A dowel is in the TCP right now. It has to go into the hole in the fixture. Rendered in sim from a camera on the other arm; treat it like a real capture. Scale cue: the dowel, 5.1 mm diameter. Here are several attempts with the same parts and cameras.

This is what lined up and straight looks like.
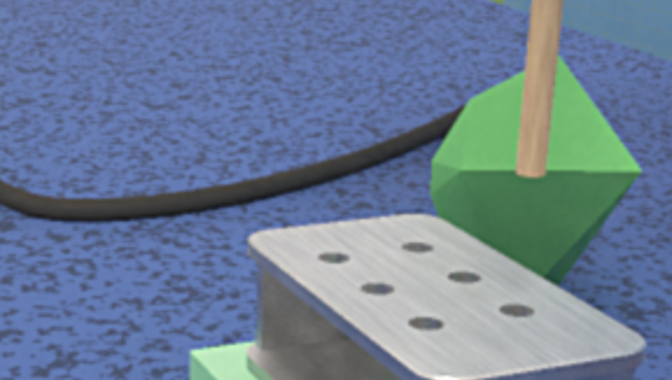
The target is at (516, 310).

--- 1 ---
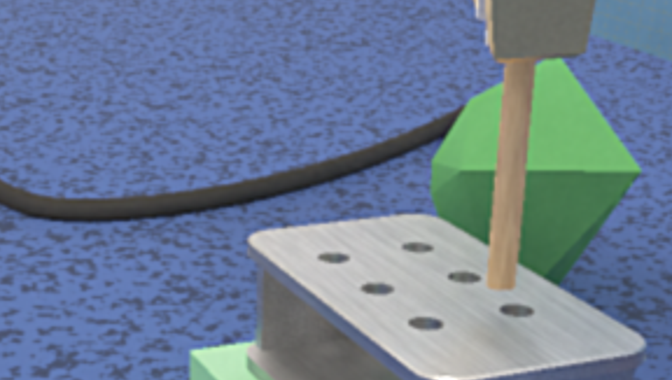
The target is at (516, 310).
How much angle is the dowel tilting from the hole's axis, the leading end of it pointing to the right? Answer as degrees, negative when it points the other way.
0

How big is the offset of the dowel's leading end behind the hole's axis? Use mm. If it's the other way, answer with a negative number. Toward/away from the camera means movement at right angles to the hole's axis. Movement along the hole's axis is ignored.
-0.9

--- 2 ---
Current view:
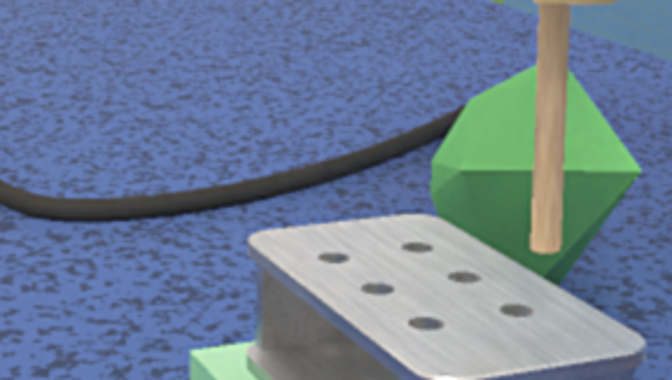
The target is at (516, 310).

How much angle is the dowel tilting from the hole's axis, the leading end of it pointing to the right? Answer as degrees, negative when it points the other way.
+4

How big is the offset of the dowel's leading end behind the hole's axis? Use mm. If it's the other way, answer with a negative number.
+0.9

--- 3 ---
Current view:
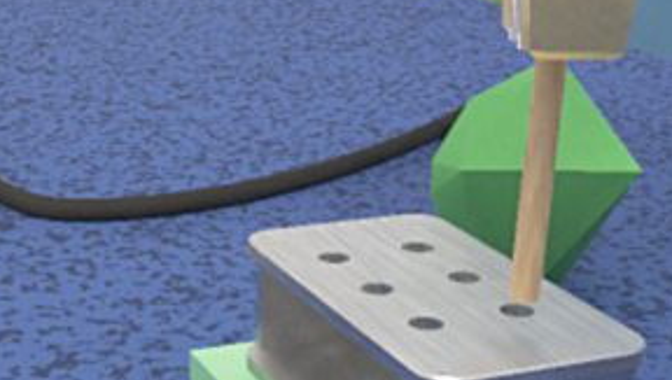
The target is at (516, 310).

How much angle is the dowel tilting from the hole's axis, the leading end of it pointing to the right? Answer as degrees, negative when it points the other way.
-1

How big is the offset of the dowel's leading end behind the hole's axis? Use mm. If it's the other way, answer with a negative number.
-7.4

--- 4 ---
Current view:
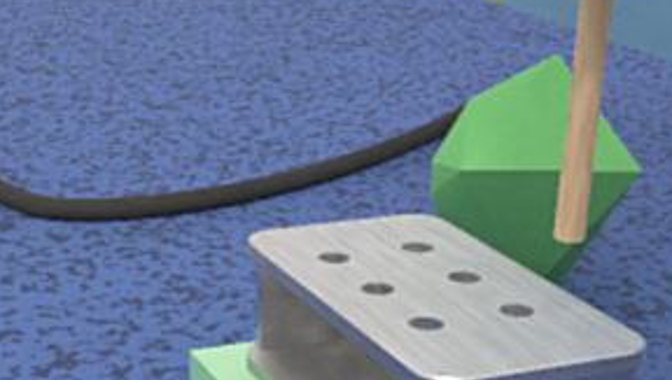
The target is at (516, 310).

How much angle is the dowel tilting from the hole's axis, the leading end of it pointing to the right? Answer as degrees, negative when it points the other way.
0

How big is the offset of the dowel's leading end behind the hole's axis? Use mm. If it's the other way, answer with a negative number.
-5.0

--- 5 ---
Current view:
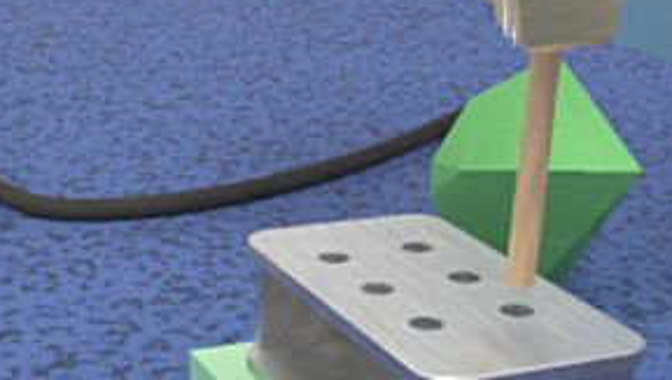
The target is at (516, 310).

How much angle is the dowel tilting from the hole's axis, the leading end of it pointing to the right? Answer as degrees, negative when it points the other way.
-1

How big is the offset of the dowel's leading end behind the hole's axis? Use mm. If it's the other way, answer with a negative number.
-0.2

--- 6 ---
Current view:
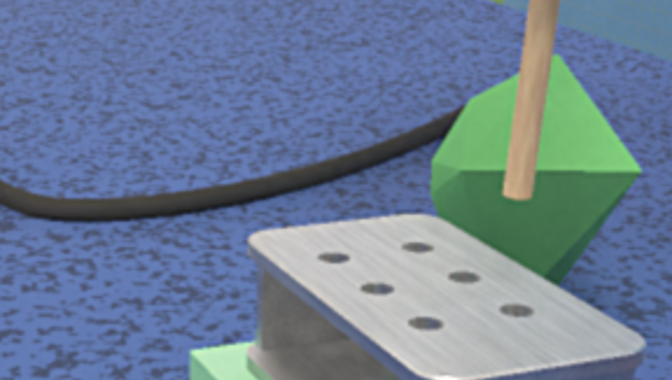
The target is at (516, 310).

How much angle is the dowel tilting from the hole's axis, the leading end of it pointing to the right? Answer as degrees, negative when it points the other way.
-2

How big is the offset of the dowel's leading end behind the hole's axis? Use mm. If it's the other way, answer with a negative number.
+7.6

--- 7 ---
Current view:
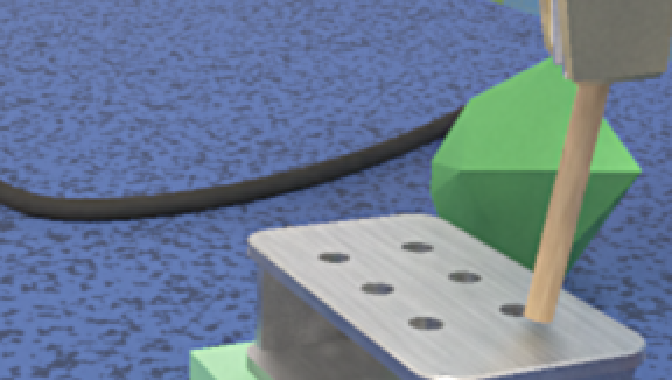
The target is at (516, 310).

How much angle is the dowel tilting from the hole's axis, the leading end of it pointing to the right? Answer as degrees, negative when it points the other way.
-7

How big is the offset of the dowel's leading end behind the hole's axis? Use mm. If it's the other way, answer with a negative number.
-6.7
